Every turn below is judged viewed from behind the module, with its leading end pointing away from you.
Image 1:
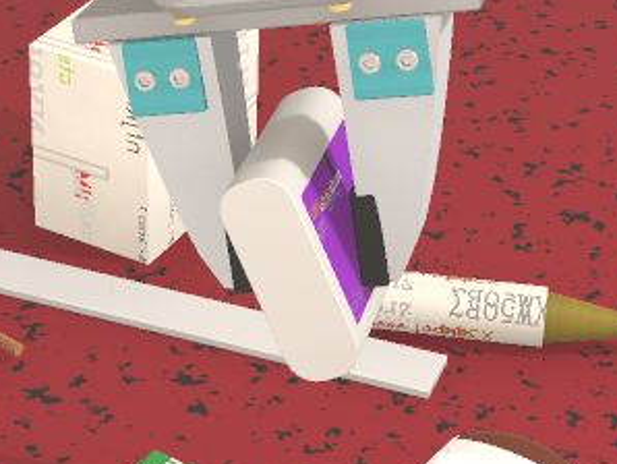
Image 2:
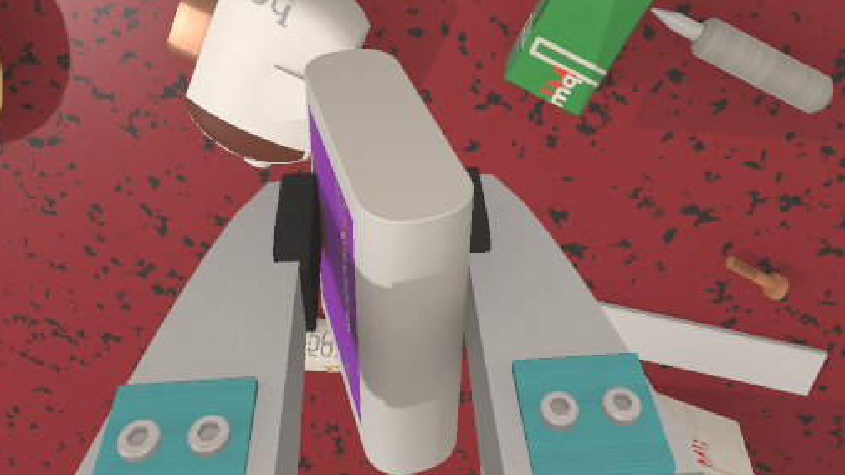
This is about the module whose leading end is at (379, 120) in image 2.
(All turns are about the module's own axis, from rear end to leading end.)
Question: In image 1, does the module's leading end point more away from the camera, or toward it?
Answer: Toward

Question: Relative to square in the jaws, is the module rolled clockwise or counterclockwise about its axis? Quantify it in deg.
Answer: Clockwise, 15°

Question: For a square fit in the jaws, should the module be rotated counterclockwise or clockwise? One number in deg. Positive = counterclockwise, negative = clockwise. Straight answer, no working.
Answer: 15
